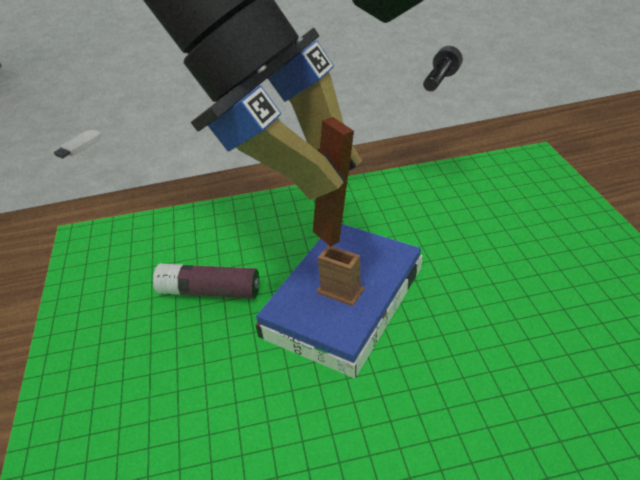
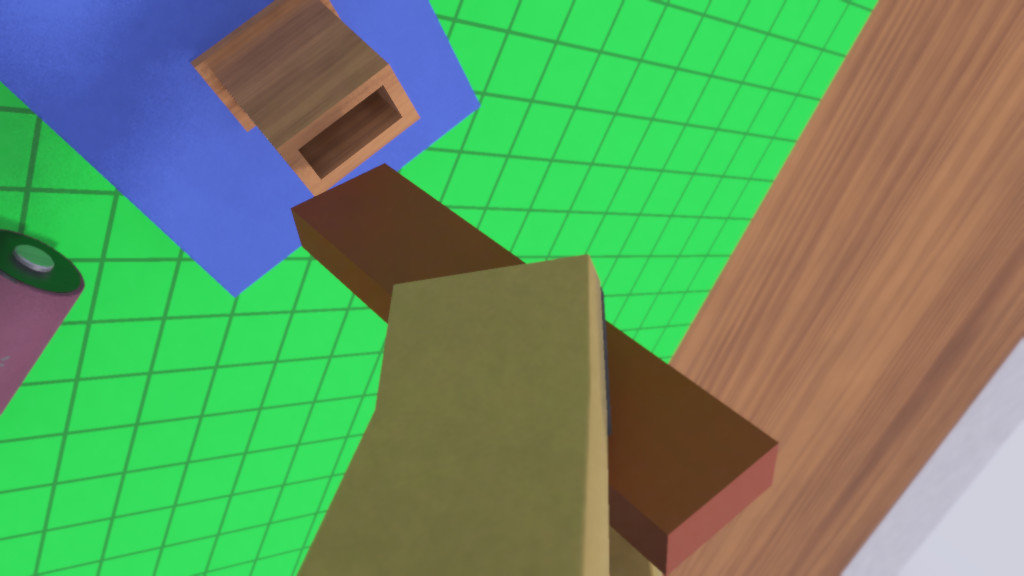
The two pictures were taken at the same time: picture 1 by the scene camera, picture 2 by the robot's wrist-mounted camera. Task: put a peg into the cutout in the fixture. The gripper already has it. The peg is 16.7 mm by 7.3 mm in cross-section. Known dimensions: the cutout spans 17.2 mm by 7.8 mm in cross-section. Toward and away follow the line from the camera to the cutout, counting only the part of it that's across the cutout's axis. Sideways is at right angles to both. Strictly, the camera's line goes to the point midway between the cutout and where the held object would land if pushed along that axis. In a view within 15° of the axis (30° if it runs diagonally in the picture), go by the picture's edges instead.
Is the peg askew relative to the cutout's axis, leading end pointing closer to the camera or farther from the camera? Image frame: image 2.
farther
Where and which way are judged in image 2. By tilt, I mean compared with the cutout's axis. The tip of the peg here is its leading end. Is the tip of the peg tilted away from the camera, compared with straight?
Yes
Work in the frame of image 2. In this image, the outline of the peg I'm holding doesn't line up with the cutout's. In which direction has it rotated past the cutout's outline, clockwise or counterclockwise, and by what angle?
Clockwise, 20°.
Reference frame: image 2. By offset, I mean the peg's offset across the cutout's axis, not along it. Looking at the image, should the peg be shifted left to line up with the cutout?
No
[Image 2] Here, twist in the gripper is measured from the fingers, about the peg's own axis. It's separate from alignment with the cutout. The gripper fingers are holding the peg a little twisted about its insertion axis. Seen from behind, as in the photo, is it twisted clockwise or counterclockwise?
Clockwise
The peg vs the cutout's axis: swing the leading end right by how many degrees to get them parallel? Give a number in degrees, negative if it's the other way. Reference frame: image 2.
7
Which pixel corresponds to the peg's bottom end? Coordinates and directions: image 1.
(325,237)
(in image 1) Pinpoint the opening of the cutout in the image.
(338,256)
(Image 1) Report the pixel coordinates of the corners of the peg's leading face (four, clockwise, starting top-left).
(312,231), (321,227), (339,242), (330,246)
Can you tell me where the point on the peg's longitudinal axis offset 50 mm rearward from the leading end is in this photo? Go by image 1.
(333,167)
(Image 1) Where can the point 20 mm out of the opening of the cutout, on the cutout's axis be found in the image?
(337,231)
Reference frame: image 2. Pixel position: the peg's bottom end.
(343,204)
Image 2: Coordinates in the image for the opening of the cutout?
(351,133)
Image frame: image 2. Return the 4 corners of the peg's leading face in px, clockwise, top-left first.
(290,208), (384,162), (392,201), (301,246)
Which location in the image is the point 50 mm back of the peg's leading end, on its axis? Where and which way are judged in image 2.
(557,375)
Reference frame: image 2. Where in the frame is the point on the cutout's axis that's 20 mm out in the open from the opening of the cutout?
(412,197)
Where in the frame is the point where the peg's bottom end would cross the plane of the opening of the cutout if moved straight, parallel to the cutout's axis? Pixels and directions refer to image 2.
(309,164)
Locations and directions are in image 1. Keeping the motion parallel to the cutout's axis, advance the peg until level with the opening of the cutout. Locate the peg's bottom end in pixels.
(326,252)
